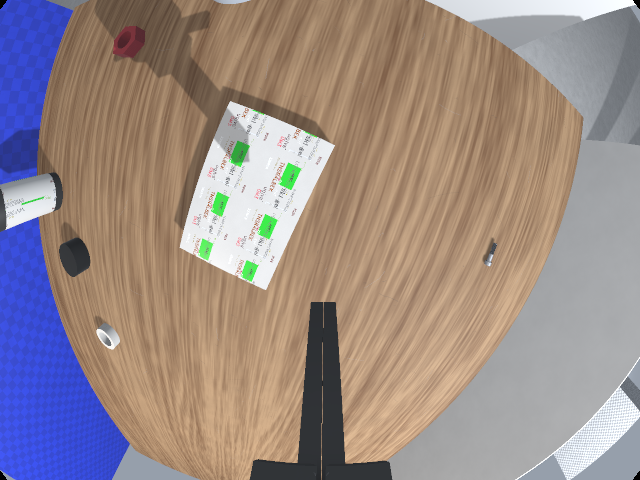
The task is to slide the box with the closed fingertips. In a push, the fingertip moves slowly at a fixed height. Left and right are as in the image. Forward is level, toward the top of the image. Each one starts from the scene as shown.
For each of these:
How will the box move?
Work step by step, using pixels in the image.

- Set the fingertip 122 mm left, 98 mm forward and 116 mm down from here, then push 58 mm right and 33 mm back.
Center of mass: [249, 197]
Path: [199, 149] to [255, 178]
Looking along the push, its line passes 18 mm left of the center of mass.
Pushing on the left turns it clockwise.
Answer: It slides, and turns clockwise by about 15° (seen from above).

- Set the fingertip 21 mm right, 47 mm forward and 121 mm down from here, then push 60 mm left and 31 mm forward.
Center of mass: [249, 197]
Path: [345, 196] to [281, 163]
Looking along the push, its line passes 41 mm right of the center of mass.
Pushing on the right turns it counterclockwise.
Answer: It slides, and turns counterclockwise by about 25° (seen from above).

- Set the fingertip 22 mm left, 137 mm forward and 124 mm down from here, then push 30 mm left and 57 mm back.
Center of mass: [249, 197]
Path: [300, 102] to [268, 162]
The line of the push goes through the center of mass.
That leaves almost no lever to turn it.
Answer: It slides along with almost no turn.

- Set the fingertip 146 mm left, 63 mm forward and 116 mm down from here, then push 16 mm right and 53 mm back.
Center of mass: [249, 197]
Path: [182, 186] to [200, 235]
Looking along the push, its line passes 68 mm right of the center of mass.
Pushing on the right turns it counterclockwise.
Answer: It slides, and turns counterclockwise by about 15° (seen from above).

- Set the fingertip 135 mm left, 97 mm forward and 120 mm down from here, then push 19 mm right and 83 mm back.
Center of mass: [249, 197]
Path: [190, 152] to [212, 230]
Looking along the push, its line passes 52 mm right of the center of mass.
Pushing on the right turns it counterclockwise.
Answer: It slides, and turns counterclockwise by about 20° (seen from above).

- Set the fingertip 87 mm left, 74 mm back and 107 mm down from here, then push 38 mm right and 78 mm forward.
Center of mass: [249, 197]
Path: [244, 310] to [271, 243]
Looking along the push, its line passes 38 mm right of the center of mass.
Pushing on the right turns it counterclockwise.
Answer: It slides, and turns counterclockwise by about 20° (seen from above).
